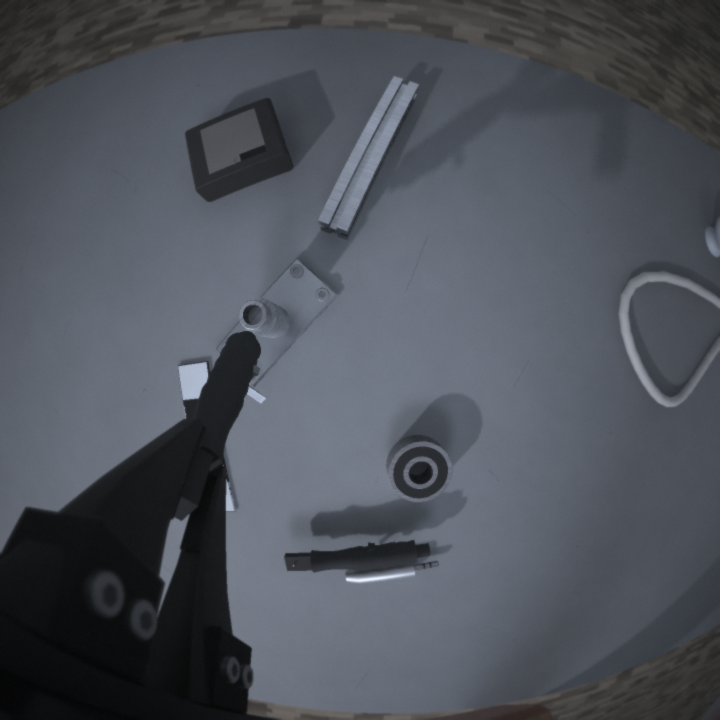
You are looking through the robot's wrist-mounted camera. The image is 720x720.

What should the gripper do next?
Swing the held part's rear end 29 degrees toward the top of the picture and 10 degrees further from the camera, pivoting on its tip. Shift the held part 9.5 mm toward the top of the picture and 2.6 mm further from the camera. Then guide it straight in.
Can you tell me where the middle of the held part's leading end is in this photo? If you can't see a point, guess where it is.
[247, 338]
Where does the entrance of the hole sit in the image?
[252, 314]
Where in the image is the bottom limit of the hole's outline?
[250, 324]
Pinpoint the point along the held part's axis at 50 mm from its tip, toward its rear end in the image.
[209, 430]
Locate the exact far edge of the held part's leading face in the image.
[238, 337]
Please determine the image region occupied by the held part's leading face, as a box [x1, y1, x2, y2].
[238, 330, 256, 347]
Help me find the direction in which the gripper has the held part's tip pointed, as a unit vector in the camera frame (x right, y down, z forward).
[-0.05, -0.52, 0.85]
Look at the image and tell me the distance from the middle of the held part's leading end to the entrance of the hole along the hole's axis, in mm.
8.0 mm
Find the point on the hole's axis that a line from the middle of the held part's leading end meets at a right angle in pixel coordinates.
[246, 312]
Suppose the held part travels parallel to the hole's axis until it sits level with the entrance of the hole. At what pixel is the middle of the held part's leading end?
[253, 339]
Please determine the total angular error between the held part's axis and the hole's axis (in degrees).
30 degrees
